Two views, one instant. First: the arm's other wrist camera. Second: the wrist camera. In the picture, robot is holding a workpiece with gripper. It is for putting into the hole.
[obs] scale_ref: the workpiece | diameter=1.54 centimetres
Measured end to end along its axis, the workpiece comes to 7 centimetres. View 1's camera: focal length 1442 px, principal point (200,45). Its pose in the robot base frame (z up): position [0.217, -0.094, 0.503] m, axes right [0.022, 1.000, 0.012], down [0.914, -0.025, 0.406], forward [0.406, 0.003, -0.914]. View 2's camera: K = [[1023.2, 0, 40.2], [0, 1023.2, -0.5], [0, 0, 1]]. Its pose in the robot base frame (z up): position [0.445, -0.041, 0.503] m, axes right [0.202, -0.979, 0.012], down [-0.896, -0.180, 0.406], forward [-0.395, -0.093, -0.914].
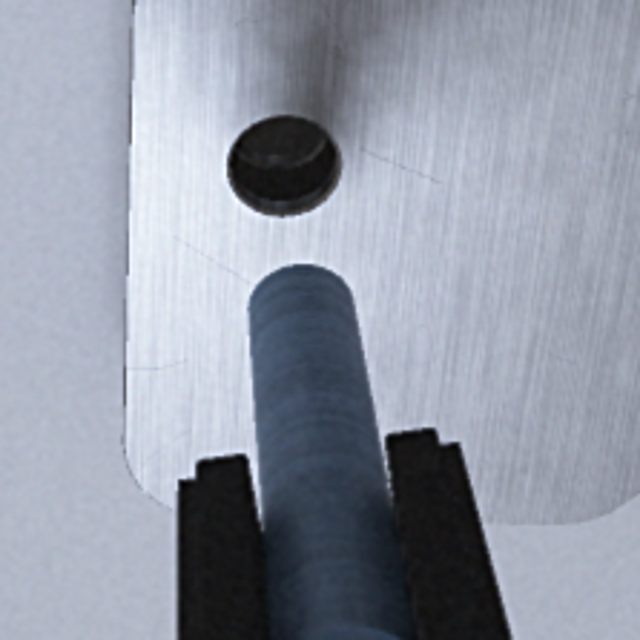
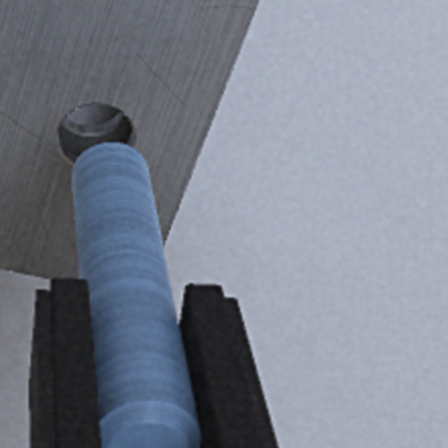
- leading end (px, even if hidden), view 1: (300,302)
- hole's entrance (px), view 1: (284,167)
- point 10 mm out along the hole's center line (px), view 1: (288,198)
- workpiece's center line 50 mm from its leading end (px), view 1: (332,552)
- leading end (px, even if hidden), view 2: (109,169)
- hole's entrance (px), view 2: (95,138)
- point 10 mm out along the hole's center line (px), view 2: (98,162)
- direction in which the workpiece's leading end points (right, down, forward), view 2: [-0.01, -0.41, 0.91]
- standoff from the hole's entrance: 25.4 mm
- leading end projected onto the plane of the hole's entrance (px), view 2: (101,106)
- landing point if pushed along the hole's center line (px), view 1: (288,212)

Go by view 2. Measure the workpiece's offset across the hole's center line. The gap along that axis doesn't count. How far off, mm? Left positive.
-2.1 mm

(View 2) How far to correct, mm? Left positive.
2.1 mm

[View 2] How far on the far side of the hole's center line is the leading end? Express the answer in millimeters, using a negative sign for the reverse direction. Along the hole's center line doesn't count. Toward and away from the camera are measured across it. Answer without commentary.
-8.0
